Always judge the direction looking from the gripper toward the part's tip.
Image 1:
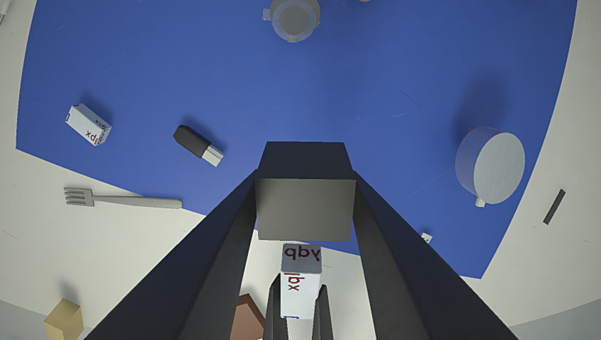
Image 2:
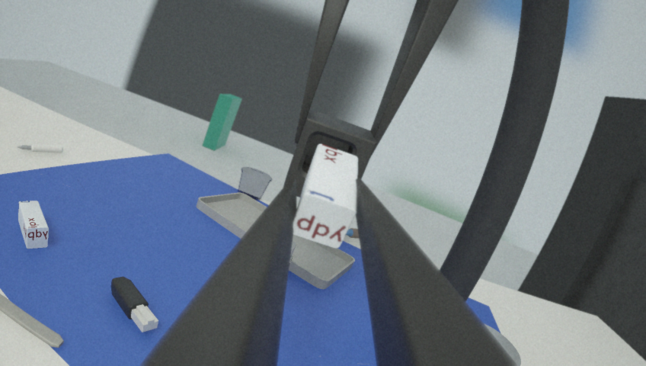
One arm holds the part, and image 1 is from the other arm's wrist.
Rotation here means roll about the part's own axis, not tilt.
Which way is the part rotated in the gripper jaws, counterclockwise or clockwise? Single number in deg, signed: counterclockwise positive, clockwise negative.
-19
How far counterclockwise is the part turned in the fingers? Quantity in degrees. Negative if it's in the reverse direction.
-19
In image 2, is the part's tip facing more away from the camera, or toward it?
away
